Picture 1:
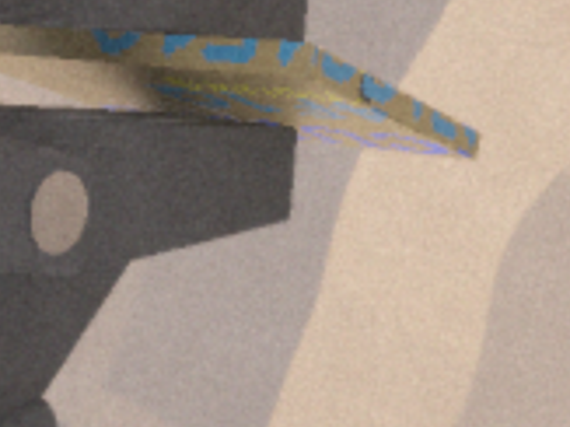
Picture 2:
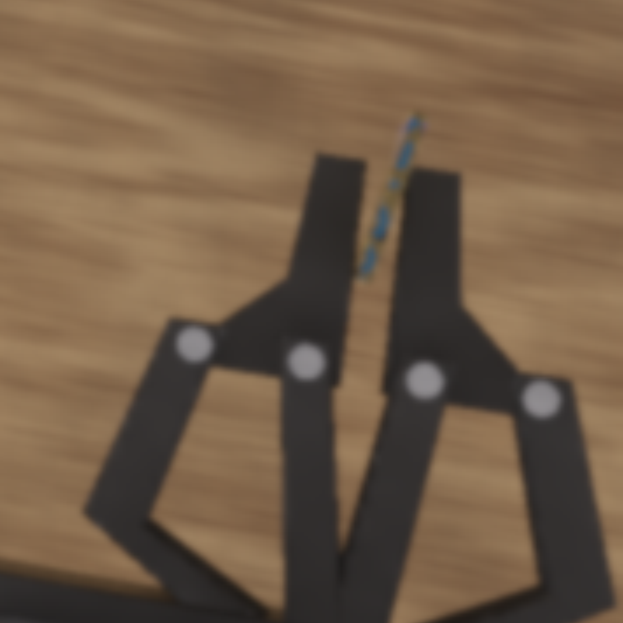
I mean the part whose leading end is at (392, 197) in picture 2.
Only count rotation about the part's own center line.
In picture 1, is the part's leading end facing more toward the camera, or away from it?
toward
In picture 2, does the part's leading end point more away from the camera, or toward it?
toward
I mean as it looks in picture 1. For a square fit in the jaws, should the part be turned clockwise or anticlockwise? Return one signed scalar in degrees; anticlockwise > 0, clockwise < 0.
11.4
